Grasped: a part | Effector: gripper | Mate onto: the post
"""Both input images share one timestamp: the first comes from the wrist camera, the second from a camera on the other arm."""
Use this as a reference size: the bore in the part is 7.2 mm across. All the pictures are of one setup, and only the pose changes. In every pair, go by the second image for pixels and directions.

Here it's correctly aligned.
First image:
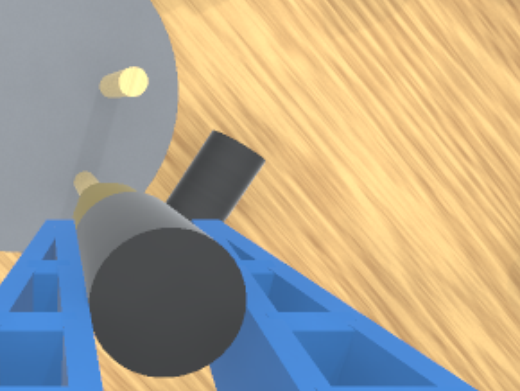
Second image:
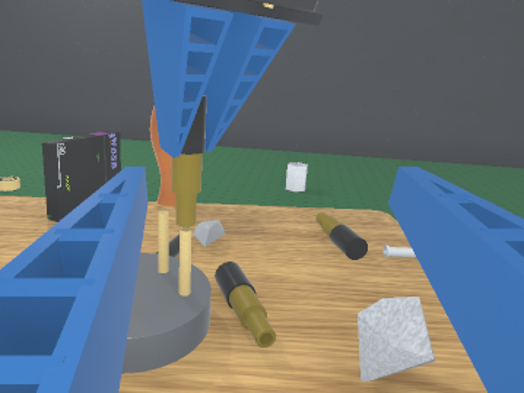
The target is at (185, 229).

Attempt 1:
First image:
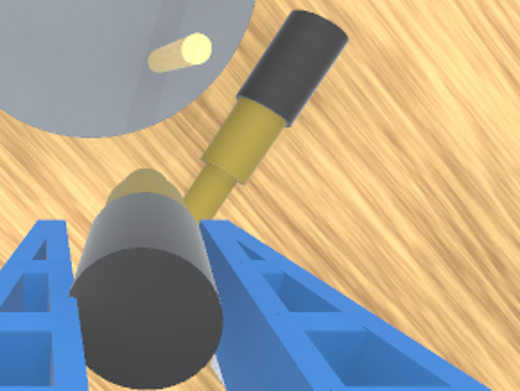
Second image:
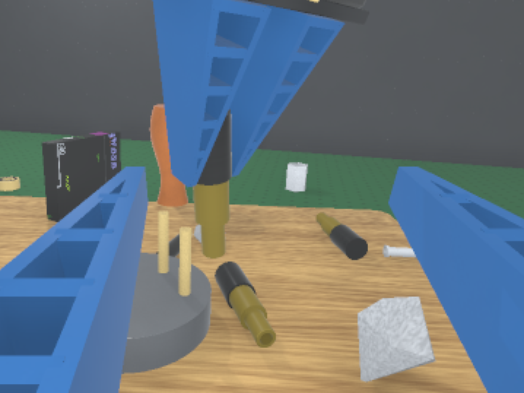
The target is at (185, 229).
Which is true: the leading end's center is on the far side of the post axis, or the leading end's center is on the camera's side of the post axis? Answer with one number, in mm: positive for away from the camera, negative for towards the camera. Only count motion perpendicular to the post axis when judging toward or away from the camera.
-30.0

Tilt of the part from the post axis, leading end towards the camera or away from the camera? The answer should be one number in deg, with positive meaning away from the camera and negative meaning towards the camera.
11

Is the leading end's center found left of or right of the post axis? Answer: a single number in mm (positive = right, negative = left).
14.8

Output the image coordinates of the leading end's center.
(213, 251)

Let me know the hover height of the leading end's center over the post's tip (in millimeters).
1.2 mm

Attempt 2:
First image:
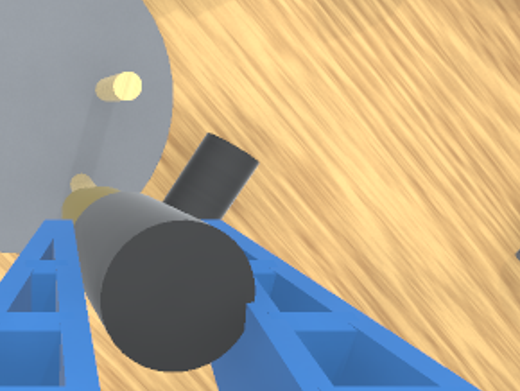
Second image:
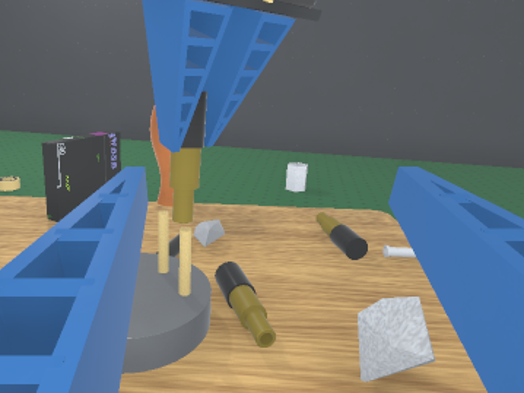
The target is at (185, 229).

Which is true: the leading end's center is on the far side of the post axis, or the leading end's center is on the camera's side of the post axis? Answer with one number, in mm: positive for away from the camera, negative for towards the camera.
-2.1

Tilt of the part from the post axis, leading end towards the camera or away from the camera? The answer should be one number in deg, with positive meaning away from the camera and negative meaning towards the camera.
-4

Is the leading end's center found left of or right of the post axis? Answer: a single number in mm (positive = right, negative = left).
-1.8

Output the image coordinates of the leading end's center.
(182, 220)

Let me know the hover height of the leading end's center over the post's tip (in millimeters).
5.9 mm

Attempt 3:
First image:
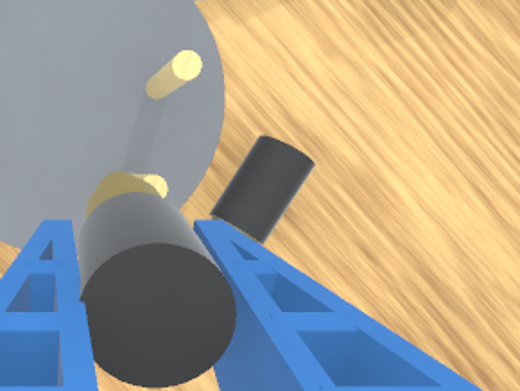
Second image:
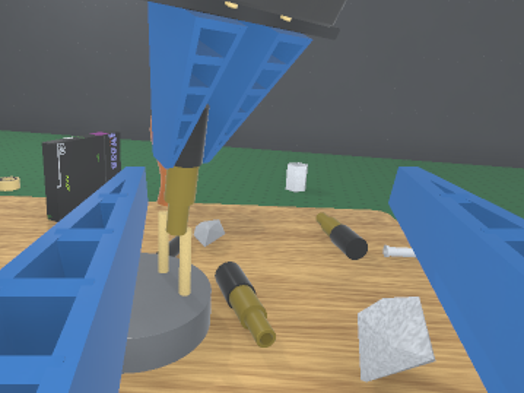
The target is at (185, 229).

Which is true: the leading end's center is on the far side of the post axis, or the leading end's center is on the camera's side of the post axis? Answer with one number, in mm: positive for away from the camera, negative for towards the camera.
-6.4

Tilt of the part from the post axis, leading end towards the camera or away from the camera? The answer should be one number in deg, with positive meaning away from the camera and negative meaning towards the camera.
9

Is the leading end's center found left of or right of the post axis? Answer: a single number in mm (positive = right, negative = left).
-5.1

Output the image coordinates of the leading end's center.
(176, 230)

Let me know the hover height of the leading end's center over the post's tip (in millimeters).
1.7 mm

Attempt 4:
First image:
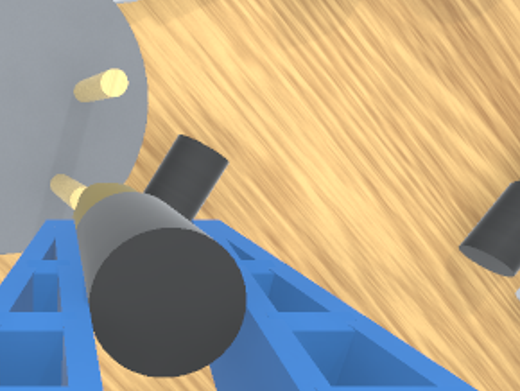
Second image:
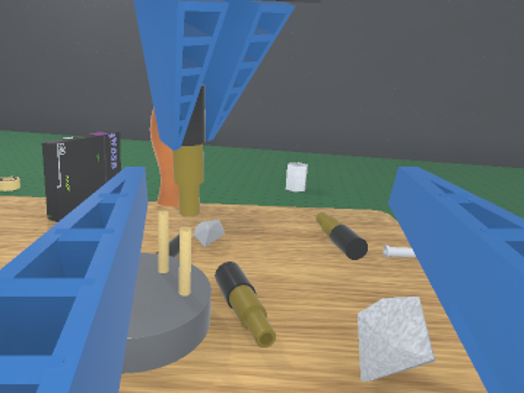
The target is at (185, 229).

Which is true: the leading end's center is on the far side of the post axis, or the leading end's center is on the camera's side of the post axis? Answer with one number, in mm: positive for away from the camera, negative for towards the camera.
1.5

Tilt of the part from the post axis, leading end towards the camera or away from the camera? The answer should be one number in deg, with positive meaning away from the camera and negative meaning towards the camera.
5

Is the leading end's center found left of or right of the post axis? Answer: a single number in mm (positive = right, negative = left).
2.0

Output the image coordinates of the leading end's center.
(189, 212)

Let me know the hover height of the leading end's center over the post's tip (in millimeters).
9.0 mm
